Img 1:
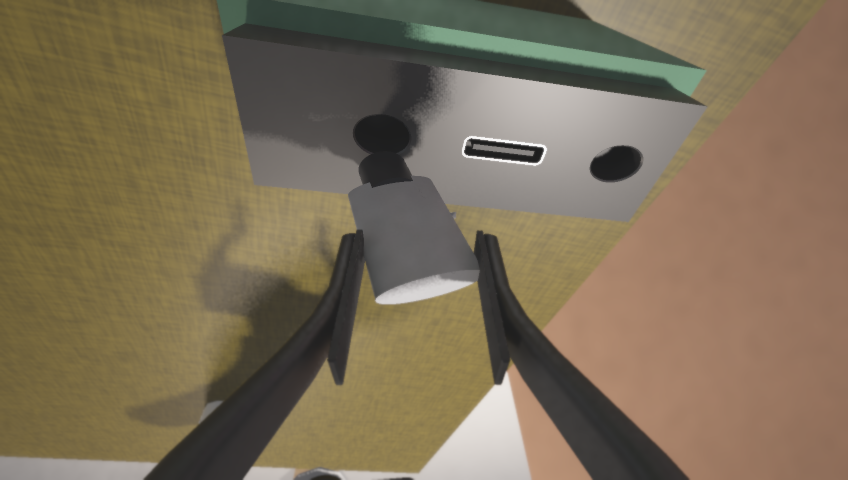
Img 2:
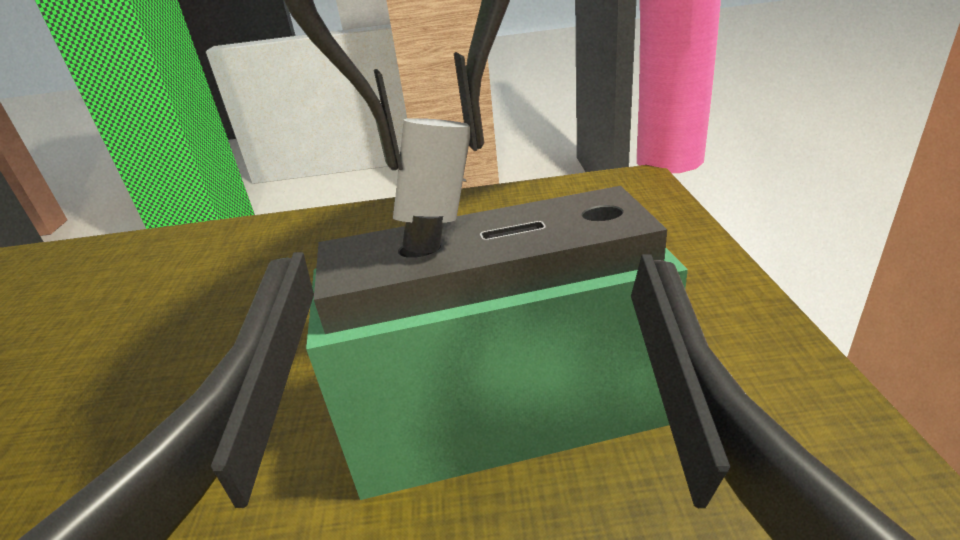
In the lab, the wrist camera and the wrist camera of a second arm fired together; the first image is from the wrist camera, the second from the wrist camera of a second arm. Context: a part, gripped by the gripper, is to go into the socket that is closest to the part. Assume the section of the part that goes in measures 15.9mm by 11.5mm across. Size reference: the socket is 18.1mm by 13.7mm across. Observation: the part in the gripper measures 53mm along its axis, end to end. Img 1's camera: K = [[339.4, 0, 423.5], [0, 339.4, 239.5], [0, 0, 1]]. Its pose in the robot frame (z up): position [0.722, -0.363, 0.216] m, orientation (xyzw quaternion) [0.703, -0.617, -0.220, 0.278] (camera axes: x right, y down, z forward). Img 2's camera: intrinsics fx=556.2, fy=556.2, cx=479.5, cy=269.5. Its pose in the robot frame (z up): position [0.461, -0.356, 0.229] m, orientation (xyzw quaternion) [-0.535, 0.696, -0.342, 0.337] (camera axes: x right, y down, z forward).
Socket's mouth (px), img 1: [382, 136]
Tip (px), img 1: [381, 166]
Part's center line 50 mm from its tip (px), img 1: [428, 277]
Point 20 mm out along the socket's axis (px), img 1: [378, 166]
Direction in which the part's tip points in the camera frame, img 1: [-0.31, -0.67, 0.68]
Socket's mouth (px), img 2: [419, 248]
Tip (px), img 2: [421, 246]
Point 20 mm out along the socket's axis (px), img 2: [411, 206]
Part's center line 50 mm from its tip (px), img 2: [437, 130]
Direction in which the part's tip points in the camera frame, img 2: [-0.18, 0.85, 0.50]
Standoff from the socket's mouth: 5.1 mm
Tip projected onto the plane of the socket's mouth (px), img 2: [423, 257]
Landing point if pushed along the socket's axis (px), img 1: [382, 158]

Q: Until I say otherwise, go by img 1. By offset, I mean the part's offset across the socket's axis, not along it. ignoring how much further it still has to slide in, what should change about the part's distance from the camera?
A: make it closer

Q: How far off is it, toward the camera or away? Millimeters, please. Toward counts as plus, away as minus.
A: -8.0 mm

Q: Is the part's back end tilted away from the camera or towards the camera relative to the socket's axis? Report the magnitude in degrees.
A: 0°

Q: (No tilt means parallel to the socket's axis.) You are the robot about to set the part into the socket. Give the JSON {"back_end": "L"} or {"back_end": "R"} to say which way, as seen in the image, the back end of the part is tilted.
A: {"back_end": "R"}

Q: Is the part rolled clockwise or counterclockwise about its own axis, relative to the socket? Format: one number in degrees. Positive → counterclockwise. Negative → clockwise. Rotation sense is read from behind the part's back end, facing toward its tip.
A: 7

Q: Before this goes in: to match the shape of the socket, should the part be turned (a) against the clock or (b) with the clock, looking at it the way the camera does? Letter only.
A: b

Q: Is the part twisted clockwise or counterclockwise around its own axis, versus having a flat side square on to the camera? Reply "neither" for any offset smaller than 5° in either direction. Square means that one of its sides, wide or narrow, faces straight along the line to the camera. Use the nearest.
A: Clockwise
